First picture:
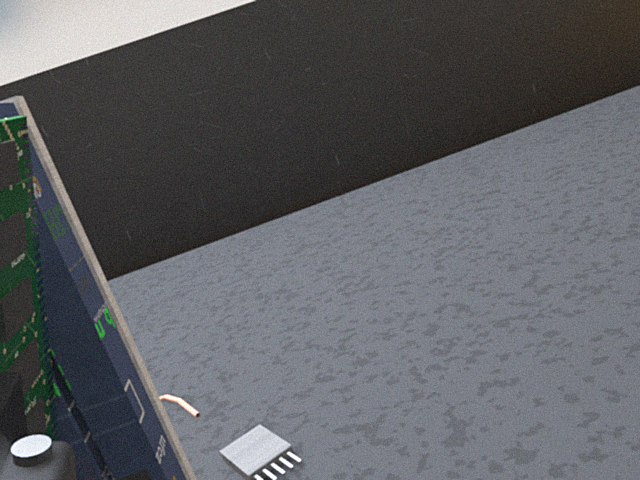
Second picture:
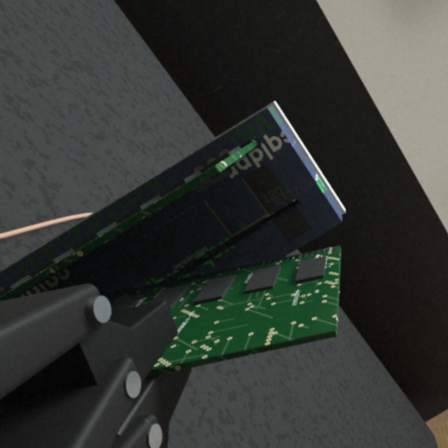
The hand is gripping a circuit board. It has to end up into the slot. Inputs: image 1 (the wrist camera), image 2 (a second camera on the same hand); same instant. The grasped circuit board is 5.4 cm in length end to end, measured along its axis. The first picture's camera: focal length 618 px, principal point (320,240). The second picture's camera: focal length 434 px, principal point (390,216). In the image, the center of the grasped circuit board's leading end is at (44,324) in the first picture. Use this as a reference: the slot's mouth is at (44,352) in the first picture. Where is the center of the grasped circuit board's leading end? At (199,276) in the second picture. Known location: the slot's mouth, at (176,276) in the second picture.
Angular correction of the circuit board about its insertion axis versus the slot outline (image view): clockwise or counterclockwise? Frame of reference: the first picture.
counterclockwise

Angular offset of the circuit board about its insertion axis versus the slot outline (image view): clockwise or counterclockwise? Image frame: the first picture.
clockwise

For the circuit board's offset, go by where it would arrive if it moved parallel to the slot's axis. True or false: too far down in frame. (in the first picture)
False

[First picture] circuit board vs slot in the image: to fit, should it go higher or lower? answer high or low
low

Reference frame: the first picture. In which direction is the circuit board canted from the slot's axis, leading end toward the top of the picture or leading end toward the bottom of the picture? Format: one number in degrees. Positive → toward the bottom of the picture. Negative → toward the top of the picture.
-2

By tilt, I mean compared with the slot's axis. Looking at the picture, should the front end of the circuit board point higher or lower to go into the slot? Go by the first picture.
lower

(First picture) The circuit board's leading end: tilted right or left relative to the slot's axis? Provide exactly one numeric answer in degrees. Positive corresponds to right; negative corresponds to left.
1
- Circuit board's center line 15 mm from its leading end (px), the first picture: (20,353)
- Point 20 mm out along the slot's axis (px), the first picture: (12,392)
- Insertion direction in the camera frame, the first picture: [-0.11, -0.24, 0.97]
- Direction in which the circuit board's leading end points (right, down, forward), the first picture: [-0.10, -0.27, 0.96]
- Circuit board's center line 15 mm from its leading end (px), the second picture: (182,297)
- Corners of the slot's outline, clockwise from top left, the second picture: (59,343), (290,203), (294,208), (63,347)
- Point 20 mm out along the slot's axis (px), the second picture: (151,305)
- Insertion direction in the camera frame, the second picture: [-0.13, -0.27, 0.95]
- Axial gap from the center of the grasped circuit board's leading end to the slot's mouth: 2 mm
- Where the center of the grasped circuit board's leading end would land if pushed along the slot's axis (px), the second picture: (200,274)
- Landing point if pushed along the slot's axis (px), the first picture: (46,321)

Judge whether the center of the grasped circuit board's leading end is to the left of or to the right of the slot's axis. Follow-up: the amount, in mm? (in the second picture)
8 mm right

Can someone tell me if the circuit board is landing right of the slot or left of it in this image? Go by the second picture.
It's landing right of it.
